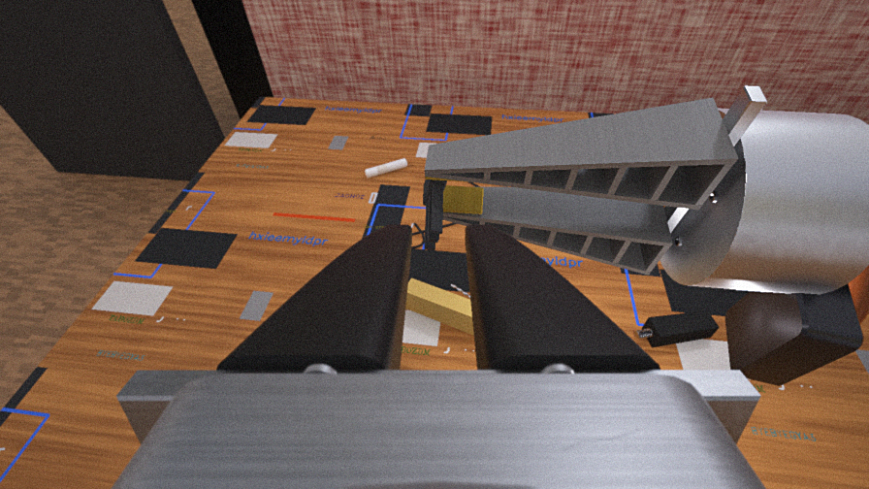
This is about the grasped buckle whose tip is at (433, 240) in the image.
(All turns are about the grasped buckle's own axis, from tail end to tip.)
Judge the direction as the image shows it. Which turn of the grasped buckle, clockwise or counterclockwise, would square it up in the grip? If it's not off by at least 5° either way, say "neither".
counterclockwise
